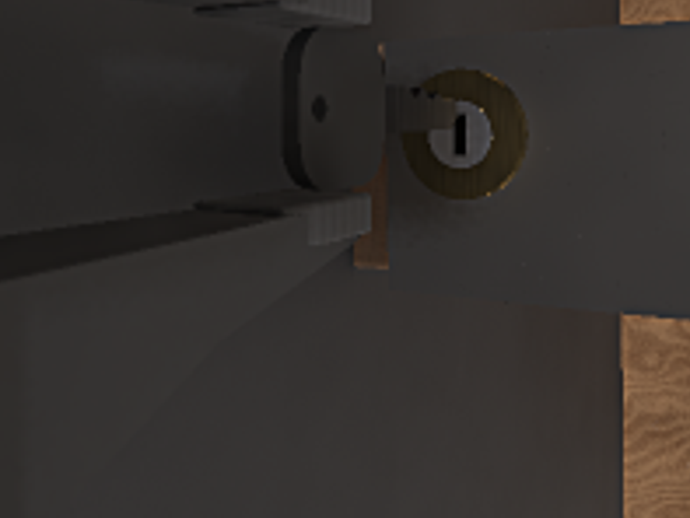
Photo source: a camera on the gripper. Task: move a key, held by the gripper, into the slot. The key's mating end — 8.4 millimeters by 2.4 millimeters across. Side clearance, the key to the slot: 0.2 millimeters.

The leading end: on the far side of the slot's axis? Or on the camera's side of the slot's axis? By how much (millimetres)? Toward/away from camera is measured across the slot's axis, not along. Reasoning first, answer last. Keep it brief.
Leading end at (452,108), slot at (459,134)
Gap along the axis ≈ 5.3 mm
Pushed straight in, it lands at (462,108)
Its miss has a component of 4.1 px towards the camera
Scale that way ≈ 4.36 px/mm
Offset = 4.1 / 4.36 = 0.9 mm
Answer: 0.9 mm to the camera's side

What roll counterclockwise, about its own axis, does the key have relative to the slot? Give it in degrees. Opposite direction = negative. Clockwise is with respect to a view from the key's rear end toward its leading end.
-1

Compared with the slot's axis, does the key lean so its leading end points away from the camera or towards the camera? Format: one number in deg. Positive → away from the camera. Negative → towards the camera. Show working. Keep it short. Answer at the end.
Leading end at (452,108)
50 mm back along its center line: (317,108)
If it were straight, that would be at (317,108)
The difference has a component of 0.0 px away from the camera
At about 5.47 px/mm, that's 0.0 / 5.47 = 0.0 mm
Its rear end leans asin(0.0 / 50) = 0° that way
Answer: 0

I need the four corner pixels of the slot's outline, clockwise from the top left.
(452,113), (465,113), (466,155), (453,155)

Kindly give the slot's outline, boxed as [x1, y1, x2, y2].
[452, 113, 466, 155]

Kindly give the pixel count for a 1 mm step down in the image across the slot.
4.7

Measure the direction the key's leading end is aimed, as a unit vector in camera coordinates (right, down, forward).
[0.50, 0.00, 0.87]

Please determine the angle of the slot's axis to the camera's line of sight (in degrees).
24

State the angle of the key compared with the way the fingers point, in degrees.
0
